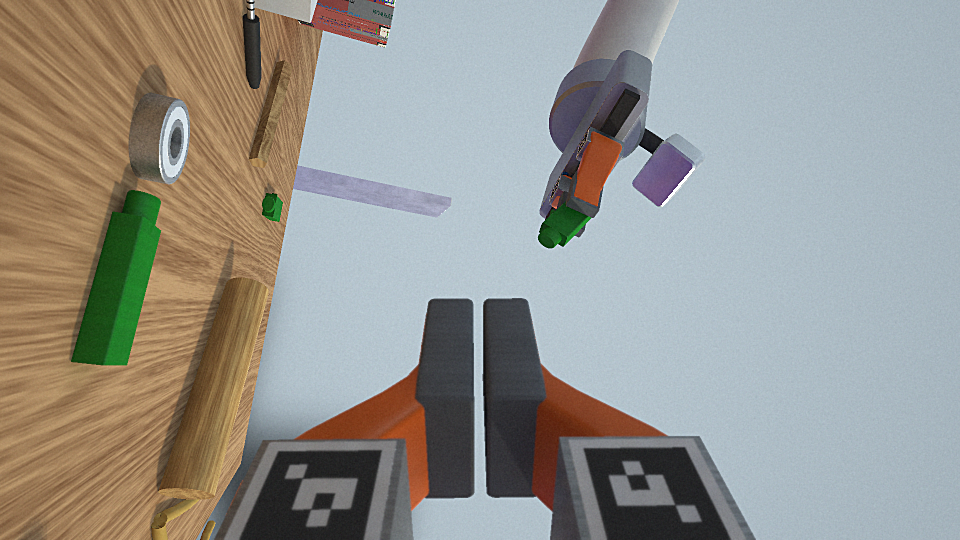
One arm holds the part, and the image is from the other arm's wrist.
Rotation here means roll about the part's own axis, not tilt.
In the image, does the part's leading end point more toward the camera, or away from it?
toward

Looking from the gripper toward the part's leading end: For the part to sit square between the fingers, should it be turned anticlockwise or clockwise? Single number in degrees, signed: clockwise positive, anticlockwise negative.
-10
